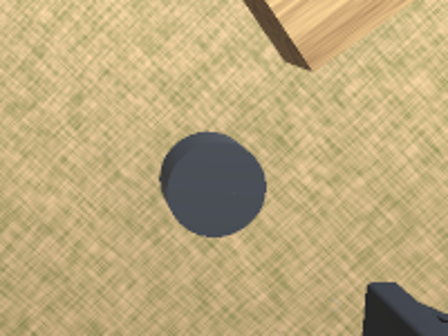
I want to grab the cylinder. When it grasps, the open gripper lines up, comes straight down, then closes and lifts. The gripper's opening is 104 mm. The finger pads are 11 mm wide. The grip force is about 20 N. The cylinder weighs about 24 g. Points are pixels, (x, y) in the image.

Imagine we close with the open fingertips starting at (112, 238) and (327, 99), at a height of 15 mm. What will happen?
It's held firmly, and lifts cleanly.
